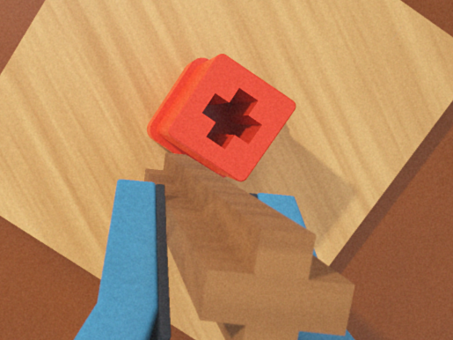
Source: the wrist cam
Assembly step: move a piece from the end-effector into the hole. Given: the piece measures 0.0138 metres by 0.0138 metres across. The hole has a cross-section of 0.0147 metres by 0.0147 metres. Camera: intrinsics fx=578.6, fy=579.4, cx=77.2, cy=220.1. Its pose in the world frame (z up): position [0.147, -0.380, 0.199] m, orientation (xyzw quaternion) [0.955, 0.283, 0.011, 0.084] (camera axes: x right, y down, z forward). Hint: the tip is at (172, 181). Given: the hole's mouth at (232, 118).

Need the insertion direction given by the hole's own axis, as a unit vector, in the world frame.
[0.00, 0.00, -1.00]
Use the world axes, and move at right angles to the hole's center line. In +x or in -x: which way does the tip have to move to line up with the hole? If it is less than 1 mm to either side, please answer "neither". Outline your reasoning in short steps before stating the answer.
Move right ≈ 16.0 mm, along [0.84, 0.54, 0.00]
Move down in the image ≈ -15.3 mm, along [0.54, -0.84, 0.00]
x: 16.0 × 0.84 + -15.3 × 0.54 = 5.2 mm
=> +x
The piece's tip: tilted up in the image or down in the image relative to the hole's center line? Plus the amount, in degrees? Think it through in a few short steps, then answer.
Tip at (172, 181)
50 mm back along its center line: (205, 220)
If it were straight, that would be at (213, 212)
The difference has a component of 8.2 px down in the image
At about 6.05 px/mm, that's 8.2 / 6.05 = 1.4 mm
Its back end leans asin(1.4 / 50) = 2° that way, so its tip points up in the image
=> 2° up
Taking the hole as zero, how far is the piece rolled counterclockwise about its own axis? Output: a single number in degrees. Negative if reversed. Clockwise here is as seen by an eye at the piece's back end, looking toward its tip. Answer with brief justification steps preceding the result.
Across its tip, its midline runs from (168, 208) to (175, 153)
Matched to the hole, that would run from (156, 204) to (188, 158)
So it's rolled about 27° counterclockwise
=> 27
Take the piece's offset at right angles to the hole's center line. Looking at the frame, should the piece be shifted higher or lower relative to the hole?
Higher
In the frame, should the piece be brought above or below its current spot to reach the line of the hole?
Above
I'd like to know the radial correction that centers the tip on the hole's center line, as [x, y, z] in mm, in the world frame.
[5.1, 21.5, 0.0]
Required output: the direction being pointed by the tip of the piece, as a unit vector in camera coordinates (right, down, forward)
[0.05, -0.19, 0.98]
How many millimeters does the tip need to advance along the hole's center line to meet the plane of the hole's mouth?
Unclear from nearly end-on: about 2 to 19 mm. A side view would help.
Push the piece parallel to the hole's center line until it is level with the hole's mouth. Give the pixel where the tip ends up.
(168, 178)
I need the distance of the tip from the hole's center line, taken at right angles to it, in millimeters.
22.1
